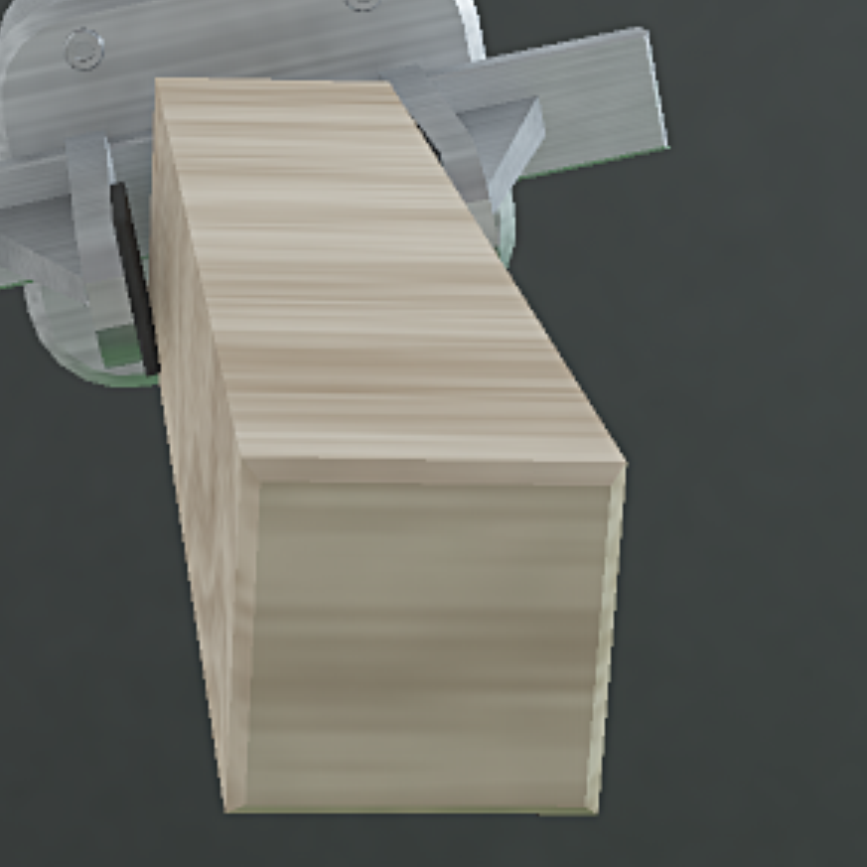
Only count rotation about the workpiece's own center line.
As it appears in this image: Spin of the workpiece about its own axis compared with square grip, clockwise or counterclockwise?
Clockwise
